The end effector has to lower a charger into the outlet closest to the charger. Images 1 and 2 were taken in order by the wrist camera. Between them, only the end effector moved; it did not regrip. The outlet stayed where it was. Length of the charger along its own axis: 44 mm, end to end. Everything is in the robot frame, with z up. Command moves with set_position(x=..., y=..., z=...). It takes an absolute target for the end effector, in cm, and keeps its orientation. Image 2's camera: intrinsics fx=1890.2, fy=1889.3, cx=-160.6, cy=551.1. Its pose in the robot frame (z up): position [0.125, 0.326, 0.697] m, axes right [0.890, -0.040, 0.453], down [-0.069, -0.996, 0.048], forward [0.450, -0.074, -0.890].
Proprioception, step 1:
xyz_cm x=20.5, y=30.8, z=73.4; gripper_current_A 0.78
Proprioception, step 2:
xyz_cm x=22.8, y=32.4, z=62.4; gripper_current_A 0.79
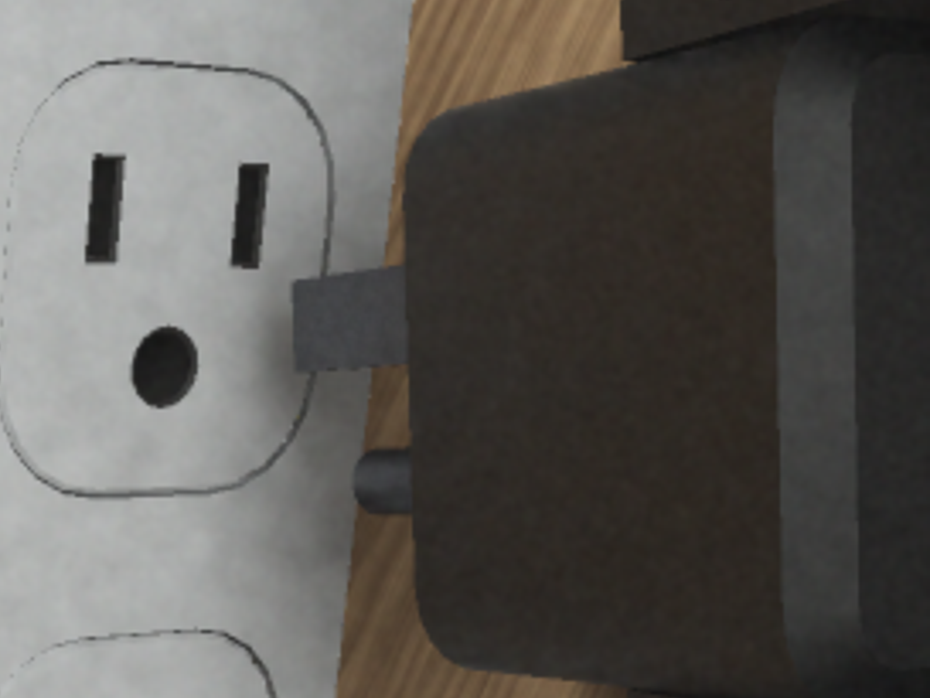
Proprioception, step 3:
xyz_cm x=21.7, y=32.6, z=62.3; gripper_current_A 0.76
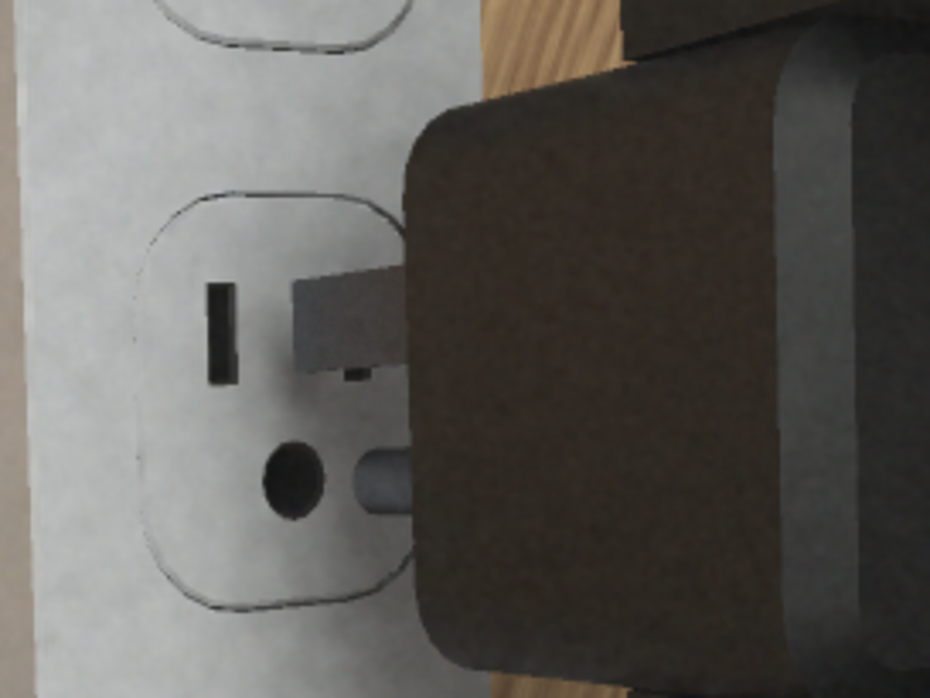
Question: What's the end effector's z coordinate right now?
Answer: 62.3

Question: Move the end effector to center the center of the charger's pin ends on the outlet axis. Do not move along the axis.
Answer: set_position(x=21.7, y=32.6, z=62.3)

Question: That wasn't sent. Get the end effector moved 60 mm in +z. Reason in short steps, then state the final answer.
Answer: Now at x=21.7, y=32.6, z=62.3
Move by x=0.0, y=0.0, z=6.0
x: 21.7 + 0.0 = 21.7
y: 32.6 + 0.0 = 32.6
z: 62.3 + 6.0 = 68.3
Answer: set_position(x=21.7, y=32.6, z=68.3)
